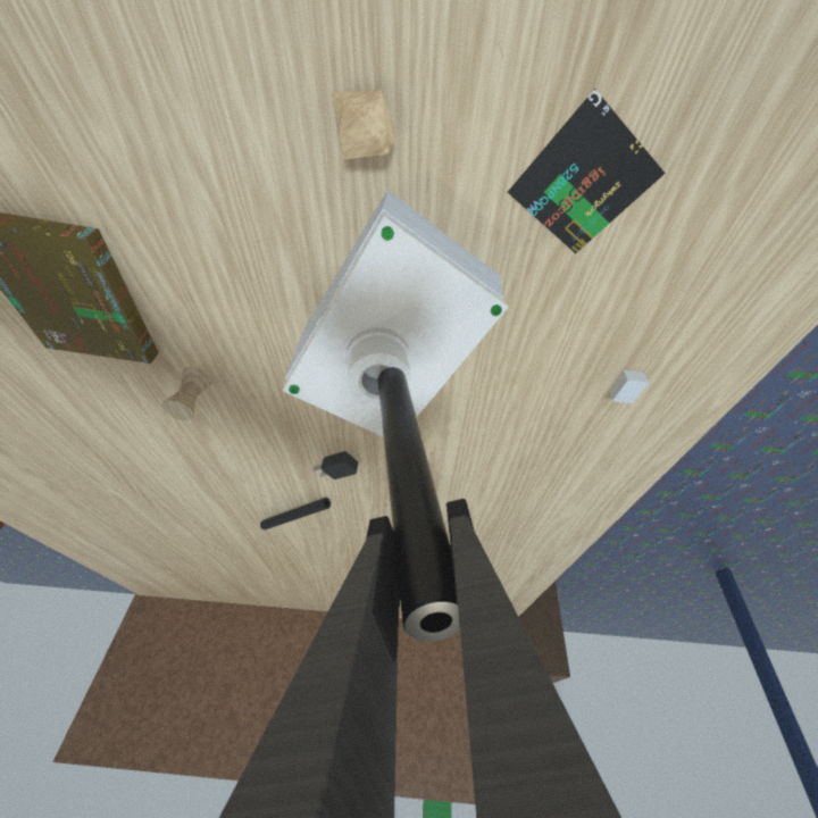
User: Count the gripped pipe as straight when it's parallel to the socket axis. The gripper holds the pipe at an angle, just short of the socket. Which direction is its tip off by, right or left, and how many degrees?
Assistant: Left, 2 degrees
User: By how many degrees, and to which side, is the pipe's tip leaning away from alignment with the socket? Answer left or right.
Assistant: 2 degrees, left
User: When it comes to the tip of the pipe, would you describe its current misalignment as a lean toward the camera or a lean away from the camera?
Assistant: Away
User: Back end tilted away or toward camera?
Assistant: toward
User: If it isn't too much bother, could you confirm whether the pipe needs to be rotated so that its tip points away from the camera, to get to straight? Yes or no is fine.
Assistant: No
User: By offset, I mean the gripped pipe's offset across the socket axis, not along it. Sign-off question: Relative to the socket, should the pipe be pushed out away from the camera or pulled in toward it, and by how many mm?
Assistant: Out away from the camera, 2.3 mm
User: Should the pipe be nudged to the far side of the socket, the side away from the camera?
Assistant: Yes
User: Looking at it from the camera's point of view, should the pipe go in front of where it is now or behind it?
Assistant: behind
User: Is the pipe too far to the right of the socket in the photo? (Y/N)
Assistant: Y
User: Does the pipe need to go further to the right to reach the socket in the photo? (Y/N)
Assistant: N
